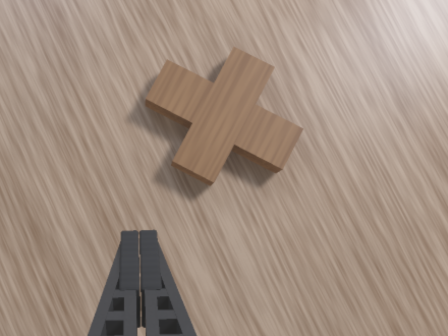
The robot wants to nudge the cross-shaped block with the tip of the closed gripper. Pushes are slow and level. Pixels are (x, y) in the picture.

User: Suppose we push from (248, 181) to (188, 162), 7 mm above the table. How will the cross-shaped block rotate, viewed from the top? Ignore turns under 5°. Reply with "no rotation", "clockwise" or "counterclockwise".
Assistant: clockwise
